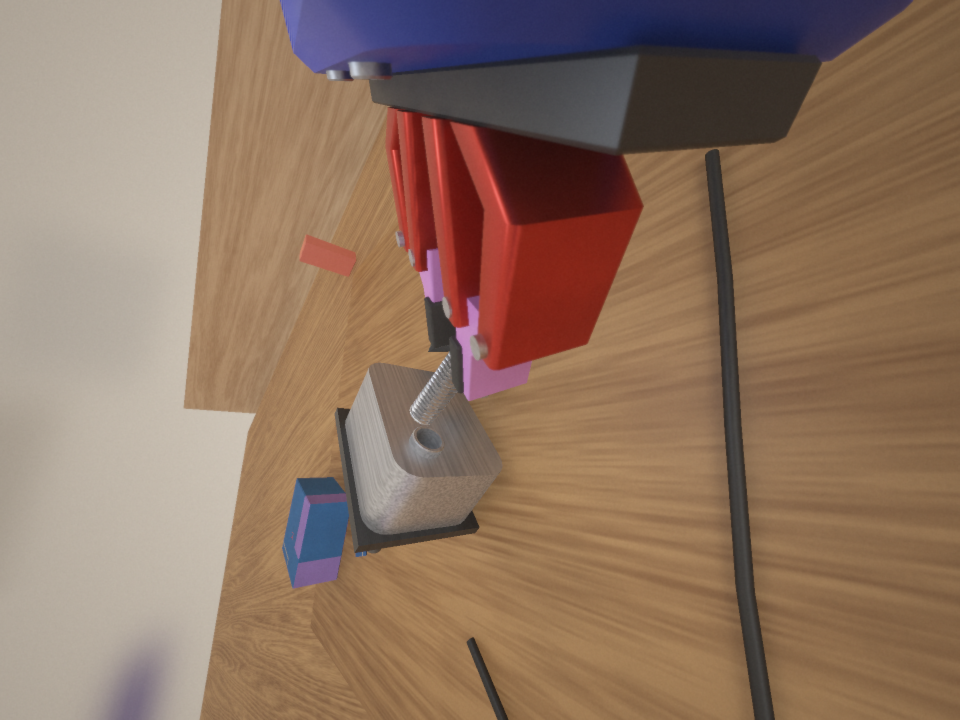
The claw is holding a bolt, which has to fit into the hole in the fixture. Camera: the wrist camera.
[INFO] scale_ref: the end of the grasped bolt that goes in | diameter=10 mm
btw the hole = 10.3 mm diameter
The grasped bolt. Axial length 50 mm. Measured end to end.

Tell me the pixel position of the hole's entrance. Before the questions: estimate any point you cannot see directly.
(429, 438)
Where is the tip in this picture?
(422, 414)
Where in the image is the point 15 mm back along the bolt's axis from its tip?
(442, 386)
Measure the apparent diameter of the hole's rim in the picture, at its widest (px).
28
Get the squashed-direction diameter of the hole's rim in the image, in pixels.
18
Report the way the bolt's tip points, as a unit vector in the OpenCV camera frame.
[-0.53, 0.68, 0.51]
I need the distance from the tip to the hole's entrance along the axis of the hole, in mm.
9.4
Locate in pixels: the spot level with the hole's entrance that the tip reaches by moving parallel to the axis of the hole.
(411, 432)
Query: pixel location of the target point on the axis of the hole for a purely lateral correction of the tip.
(440, 420)
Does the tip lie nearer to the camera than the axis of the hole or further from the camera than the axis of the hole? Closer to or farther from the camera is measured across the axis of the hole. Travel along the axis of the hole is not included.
Nearer
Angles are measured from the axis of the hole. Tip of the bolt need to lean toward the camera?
Yes
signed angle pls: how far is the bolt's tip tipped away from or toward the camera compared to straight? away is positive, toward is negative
+9°
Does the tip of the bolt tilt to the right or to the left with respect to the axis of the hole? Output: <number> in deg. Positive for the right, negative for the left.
-6
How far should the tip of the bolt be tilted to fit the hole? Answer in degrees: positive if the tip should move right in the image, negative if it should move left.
+6°
